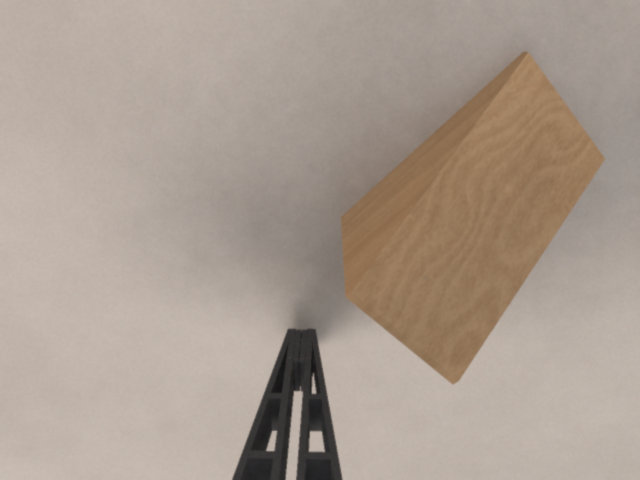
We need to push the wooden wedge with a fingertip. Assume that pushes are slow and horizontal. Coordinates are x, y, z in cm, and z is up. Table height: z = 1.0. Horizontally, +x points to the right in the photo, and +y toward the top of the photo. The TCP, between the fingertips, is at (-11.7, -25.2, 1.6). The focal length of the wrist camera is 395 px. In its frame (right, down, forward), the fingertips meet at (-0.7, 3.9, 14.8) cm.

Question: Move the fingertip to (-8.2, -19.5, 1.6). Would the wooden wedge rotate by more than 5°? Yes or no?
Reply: Yes

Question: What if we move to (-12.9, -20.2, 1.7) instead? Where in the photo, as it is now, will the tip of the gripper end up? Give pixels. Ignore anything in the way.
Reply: (259, 223)

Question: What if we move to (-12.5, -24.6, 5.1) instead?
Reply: (268, 411)

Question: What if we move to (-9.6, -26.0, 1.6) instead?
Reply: (357, 358)

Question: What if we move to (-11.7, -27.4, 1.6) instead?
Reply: (303, 384)
